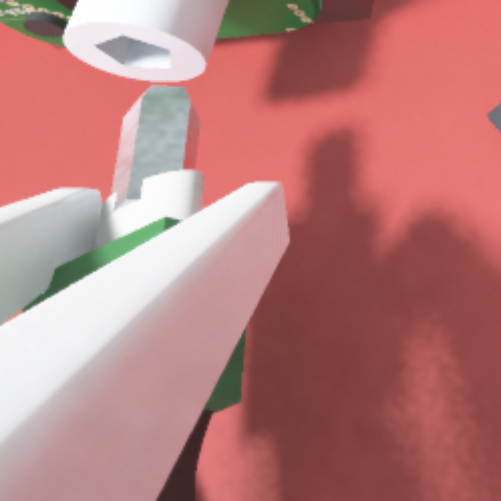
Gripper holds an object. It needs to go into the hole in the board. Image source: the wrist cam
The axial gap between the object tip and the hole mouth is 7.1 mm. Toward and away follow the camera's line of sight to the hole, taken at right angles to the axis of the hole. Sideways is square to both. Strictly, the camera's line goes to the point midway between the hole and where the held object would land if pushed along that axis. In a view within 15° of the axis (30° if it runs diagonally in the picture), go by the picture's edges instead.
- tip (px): (166, 96)
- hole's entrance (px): (136, 53)
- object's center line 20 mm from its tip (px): (149, 219)
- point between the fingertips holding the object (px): (179, 212)
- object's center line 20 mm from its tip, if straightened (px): (119, 225)
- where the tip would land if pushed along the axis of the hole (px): (181, 55)
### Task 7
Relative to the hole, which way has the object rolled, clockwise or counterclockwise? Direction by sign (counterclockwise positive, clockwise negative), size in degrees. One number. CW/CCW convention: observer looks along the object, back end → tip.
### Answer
15.3
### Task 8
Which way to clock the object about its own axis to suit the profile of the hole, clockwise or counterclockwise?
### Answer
clockwise
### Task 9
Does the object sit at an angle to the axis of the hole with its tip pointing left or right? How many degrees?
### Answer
left, 8.9°
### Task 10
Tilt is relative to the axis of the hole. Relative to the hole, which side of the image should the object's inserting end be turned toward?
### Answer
Right
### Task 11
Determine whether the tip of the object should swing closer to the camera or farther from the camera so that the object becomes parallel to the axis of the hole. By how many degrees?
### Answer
closer, 9.1°
